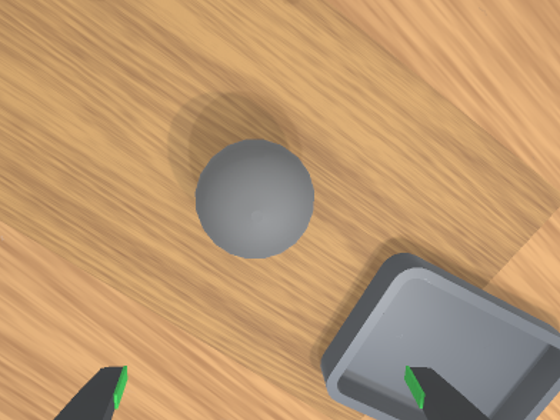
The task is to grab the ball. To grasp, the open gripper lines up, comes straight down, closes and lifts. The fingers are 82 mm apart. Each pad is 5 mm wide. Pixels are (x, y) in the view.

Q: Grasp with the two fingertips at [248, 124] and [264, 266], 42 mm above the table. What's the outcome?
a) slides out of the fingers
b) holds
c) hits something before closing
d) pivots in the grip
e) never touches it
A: b
